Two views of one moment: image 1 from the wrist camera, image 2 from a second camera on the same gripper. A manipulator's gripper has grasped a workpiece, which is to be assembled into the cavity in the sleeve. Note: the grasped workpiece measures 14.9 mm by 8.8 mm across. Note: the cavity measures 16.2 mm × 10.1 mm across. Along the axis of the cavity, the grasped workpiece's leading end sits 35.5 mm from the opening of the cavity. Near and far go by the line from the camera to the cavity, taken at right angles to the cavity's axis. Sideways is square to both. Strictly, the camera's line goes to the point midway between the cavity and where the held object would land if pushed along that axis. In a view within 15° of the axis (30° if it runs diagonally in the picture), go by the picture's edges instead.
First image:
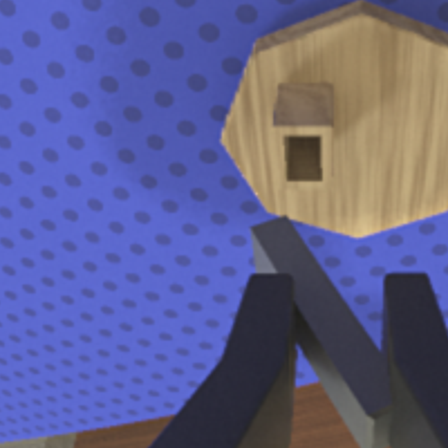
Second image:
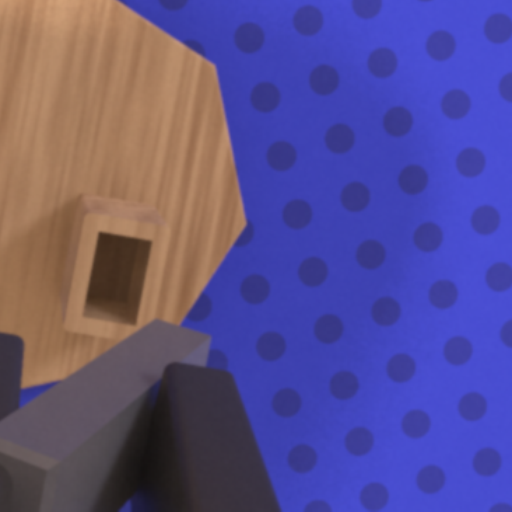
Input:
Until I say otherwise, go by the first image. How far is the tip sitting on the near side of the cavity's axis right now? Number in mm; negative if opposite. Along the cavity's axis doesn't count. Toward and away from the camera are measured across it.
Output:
+3
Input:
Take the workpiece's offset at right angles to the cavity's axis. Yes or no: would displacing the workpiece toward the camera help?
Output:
No
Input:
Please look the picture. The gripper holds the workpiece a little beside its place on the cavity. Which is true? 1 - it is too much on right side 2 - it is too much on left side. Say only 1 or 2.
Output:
2
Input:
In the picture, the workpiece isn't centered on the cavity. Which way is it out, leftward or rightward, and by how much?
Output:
Leftward, 7 mm
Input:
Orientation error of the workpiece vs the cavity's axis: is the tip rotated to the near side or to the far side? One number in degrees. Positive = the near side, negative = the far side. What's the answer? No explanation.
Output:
-5.4
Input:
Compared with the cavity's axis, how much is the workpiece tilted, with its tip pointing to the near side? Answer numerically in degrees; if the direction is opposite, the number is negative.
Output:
-5.4
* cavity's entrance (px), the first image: (303, 159)
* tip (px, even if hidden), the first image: (269, 242)
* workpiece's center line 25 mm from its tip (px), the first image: (316, 317)
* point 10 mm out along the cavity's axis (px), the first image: (301, 183)
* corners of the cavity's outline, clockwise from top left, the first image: (283, 135), (321, 135), (322, 181), (286, 181)
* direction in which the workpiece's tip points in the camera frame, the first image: [-0.45, -0.48, 0.75]
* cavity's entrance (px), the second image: (117, 278)
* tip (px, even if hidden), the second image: (175, 373)
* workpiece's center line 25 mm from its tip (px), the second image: (114, 425)
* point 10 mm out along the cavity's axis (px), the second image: (122, 293)
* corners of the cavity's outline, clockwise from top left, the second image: (98, 231), (152, 240), (135, 326), (82, 317)
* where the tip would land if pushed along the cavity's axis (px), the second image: (147, 306)
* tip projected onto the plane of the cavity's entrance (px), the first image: (279, 147)
